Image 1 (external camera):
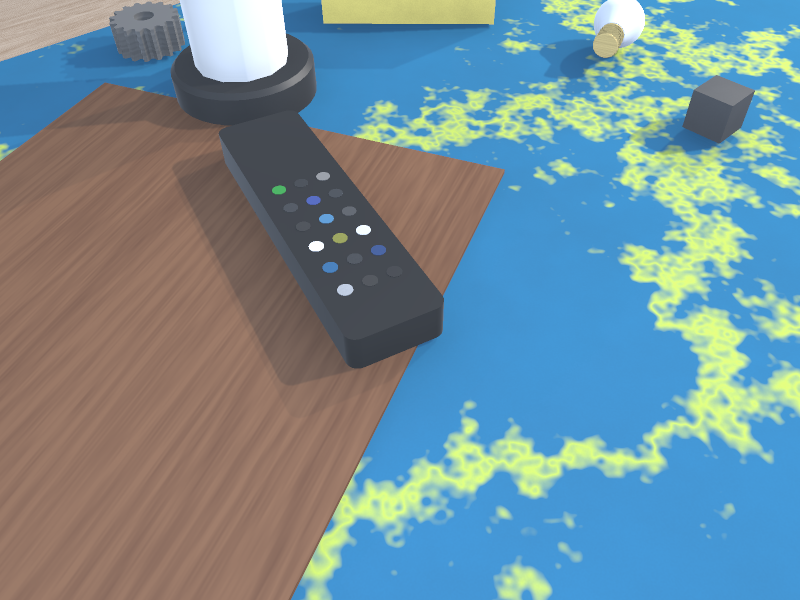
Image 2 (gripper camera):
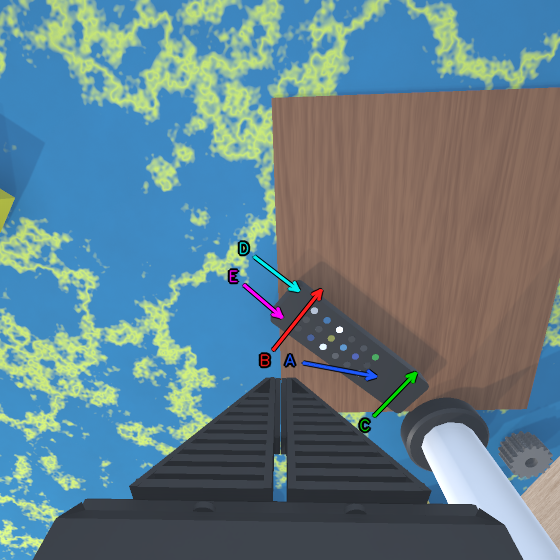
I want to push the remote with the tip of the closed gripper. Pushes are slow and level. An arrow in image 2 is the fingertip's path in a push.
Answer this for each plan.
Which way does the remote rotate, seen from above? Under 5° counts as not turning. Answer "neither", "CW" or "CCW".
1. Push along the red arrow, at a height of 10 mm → CW
